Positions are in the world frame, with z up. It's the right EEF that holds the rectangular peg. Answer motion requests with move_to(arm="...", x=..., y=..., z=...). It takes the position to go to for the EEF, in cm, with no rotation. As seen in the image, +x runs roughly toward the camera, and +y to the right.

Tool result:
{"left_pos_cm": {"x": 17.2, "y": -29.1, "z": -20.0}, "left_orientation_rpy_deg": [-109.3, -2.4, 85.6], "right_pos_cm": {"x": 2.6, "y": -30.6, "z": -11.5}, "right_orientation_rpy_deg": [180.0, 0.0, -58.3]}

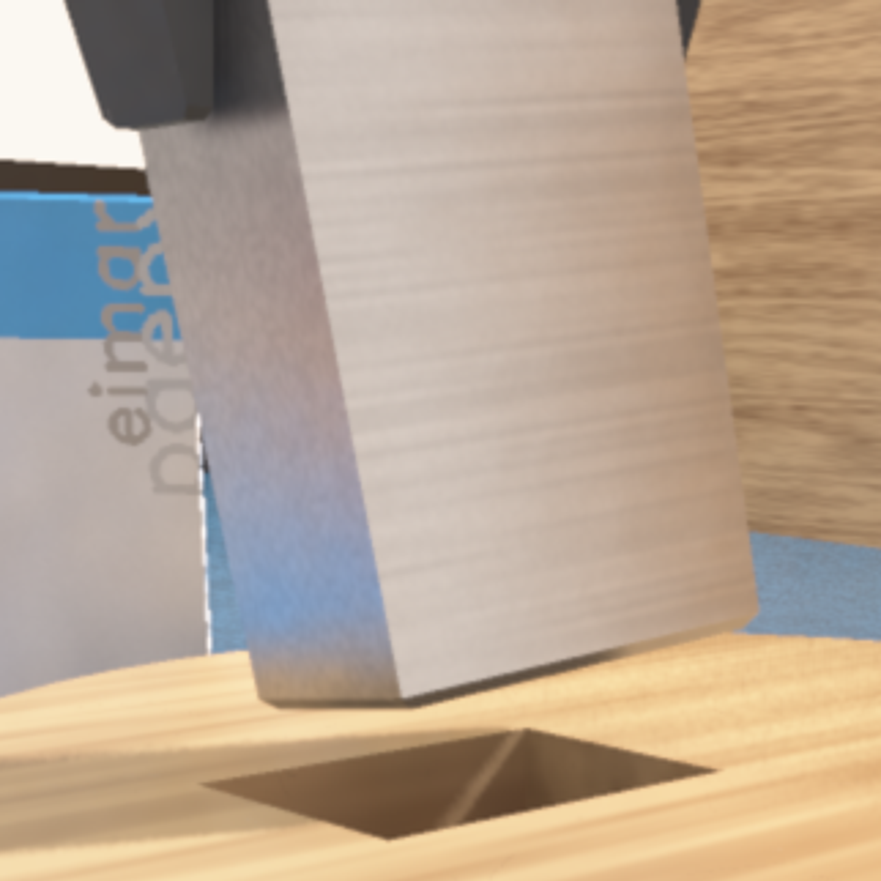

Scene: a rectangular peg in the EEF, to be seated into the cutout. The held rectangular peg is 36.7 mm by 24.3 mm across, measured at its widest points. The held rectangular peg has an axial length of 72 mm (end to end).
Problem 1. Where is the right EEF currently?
{"x": 2.6, "y": -30.6, "z": -11.5}
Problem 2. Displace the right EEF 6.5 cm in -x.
move_to(arm="right", x=-3.9, y=-30.6, z=-11.5)
